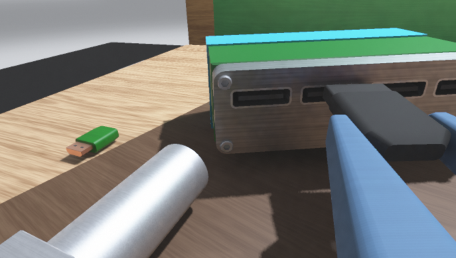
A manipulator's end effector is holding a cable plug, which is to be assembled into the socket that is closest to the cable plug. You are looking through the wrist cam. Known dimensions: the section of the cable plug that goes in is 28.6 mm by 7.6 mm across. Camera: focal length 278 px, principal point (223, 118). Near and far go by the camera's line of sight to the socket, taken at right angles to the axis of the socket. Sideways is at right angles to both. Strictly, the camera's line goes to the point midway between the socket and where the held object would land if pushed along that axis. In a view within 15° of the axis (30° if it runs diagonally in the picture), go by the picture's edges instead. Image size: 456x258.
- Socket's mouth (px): (330, 93)
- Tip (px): (352, 91)
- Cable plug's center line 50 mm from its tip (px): (413, 151)
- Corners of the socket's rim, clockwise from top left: (303, 87), (359, 84), (356, 99), (301, 102)
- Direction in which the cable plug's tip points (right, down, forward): [0.00, -0.49, 0.87]
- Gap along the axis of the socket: 0.0048 m
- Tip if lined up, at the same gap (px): (334, 97)
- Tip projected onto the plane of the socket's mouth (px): (347, 88)

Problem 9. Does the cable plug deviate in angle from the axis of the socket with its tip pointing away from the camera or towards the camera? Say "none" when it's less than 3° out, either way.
none

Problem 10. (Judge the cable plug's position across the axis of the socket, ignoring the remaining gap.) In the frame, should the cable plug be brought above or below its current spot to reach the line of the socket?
Below

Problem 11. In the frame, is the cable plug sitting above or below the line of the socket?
Above

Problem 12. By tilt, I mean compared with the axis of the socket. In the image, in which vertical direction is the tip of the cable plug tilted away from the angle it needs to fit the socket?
Up

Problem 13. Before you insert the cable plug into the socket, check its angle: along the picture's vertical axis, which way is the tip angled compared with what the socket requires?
Up

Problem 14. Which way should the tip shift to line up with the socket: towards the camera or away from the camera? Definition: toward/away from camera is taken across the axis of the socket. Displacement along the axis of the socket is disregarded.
Towards

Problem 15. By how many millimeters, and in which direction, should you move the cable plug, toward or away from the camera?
5.4 mm toward the camera
